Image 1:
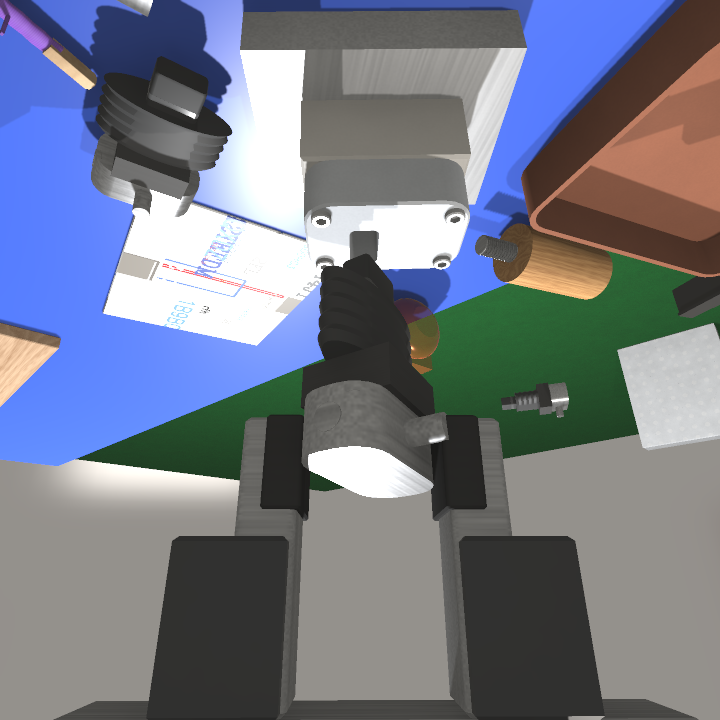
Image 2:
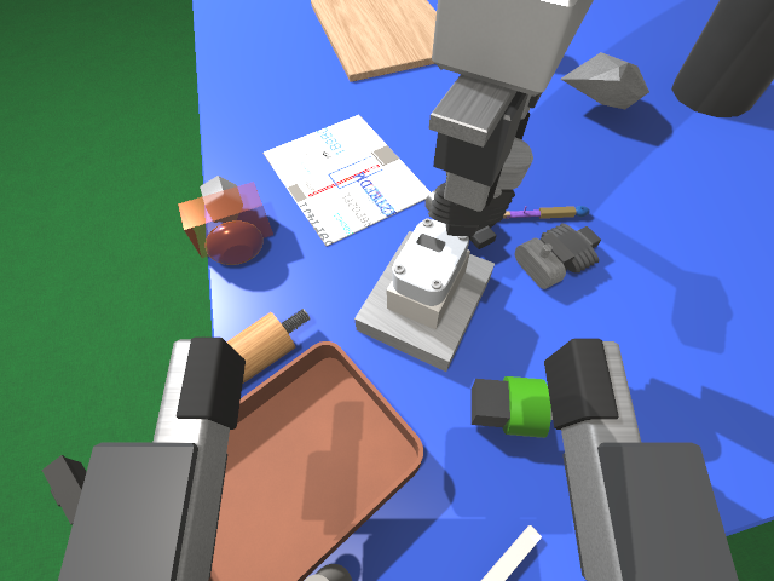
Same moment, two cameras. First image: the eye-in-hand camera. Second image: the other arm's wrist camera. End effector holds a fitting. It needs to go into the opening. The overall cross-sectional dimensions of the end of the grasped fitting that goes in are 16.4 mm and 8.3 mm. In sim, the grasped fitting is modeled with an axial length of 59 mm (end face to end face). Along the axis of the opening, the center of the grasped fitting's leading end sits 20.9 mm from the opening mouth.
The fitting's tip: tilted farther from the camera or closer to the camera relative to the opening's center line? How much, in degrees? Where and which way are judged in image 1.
7.6 degrees farther

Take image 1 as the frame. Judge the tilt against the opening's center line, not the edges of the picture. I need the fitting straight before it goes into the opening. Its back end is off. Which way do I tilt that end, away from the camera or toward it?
Away from the camera.

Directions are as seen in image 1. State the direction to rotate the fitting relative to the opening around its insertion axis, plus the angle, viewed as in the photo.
clockwise, 30.6°

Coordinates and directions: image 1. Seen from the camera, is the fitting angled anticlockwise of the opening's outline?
Yes

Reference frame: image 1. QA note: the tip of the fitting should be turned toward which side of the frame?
Left

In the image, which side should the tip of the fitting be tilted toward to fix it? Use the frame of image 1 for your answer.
Left

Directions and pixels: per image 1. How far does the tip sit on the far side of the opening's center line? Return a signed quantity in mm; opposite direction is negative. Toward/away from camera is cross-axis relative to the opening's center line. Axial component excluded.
-16

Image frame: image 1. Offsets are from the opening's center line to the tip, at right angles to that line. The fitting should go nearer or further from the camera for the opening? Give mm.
Further, 16 mm.

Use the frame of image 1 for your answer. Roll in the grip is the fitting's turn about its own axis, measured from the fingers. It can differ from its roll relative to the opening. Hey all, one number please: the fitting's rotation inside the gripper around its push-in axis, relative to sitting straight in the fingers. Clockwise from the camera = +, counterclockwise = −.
-30.6°

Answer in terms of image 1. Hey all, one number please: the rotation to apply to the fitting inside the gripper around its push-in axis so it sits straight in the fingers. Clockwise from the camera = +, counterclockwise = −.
30.6°
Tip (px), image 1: (368, 273)
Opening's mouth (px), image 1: (363, 247)
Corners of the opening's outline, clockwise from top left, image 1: (349, 231), (379, 230), (376, 262), (349, 262)
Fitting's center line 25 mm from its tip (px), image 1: (369, 348)
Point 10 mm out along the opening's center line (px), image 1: (365, 273)
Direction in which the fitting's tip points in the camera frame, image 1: [0.00, -0.86, 0.51]
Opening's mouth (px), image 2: (431, 242)
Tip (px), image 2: (459, 230)
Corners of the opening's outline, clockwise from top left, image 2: (421, 232), (446, 242), (440, 253), (415, 243)
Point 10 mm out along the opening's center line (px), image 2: (432, 232)
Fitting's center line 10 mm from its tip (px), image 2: (464, 219)
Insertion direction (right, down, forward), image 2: [0.02, 0.53, 0.85]
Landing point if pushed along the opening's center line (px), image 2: (455, 252)
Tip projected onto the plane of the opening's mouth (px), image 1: (365, 214)

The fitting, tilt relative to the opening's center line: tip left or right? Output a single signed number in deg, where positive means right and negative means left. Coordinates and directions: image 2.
-7.7

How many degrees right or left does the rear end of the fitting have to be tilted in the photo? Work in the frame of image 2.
7.7° left.
